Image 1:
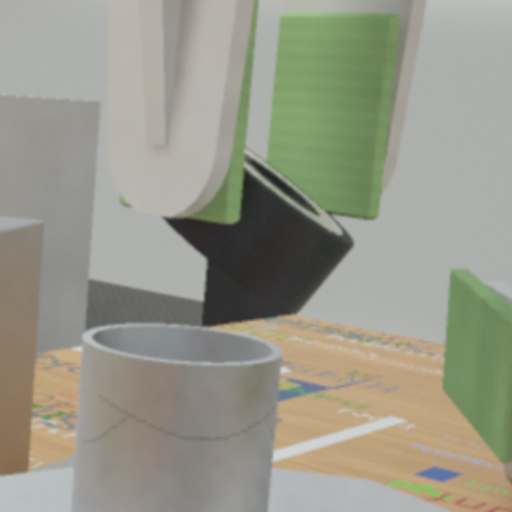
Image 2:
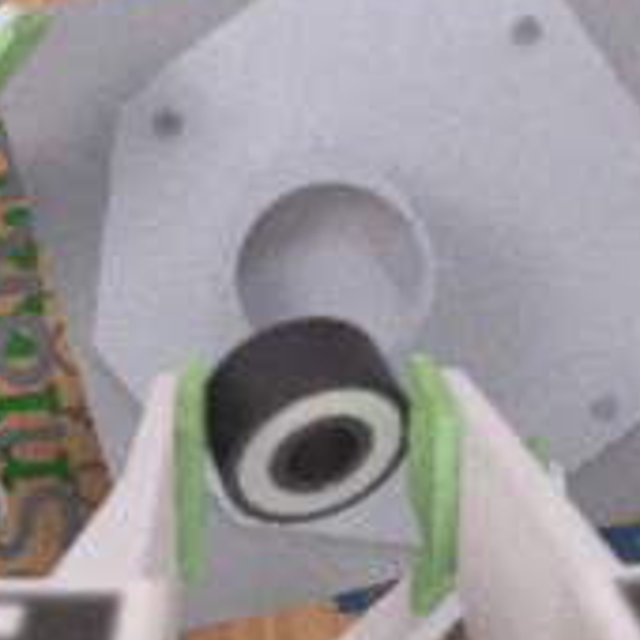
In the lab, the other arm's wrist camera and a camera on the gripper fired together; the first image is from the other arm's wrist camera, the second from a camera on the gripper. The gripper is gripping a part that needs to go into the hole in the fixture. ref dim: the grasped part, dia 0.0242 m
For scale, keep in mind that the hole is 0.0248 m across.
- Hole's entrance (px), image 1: (182, 343)
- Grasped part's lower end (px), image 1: (223, 250)
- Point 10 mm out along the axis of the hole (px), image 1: (188, 270)
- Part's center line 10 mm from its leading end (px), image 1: (274, 187)
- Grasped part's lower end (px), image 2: (290, 393)
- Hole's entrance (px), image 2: (331, 276)
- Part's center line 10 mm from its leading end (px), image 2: (319, 450)
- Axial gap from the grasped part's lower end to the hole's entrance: 1.5 cm
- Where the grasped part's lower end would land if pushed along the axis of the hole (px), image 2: (286, 361)
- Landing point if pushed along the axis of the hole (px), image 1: (214, 363)
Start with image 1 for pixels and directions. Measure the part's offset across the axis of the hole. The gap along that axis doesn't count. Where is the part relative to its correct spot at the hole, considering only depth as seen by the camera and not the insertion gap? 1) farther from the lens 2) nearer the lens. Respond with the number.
2
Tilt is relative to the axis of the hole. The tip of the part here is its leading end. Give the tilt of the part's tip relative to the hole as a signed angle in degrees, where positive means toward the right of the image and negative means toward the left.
-33°
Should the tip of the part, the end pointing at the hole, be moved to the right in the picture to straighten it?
Yes
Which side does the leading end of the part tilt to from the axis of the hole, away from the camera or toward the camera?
Away
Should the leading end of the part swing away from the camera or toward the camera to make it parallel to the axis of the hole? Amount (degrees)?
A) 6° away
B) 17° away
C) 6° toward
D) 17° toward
C
